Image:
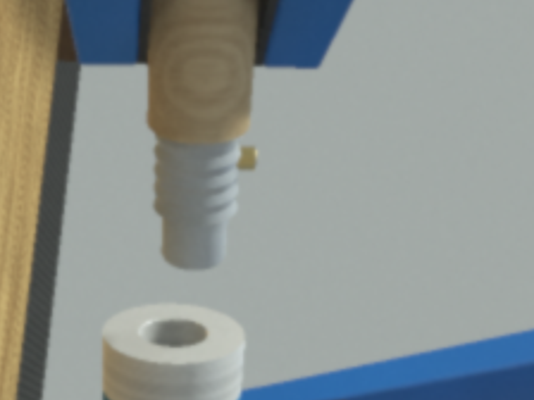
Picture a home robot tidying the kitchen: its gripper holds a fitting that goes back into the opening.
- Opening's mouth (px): (173, 332)
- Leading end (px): (193, 255)
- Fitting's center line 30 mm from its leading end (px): (201, 49)
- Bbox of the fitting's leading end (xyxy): [163, 240, 223, 270]
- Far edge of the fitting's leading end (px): (193, 240)
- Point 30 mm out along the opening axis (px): (181, 132)
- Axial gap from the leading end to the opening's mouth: 12 mm
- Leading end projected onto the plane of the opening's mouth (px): (189, 333)
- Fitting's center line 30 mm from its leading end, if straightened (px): (203, 39)
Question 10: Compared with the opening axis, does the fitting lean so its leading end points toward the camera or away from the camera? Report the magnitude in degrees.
Away, 9°
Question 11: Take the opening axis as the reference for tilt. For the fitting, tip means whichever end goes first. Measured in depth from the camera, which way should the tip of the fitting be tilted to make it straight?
Toward the camera
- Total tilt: 9°
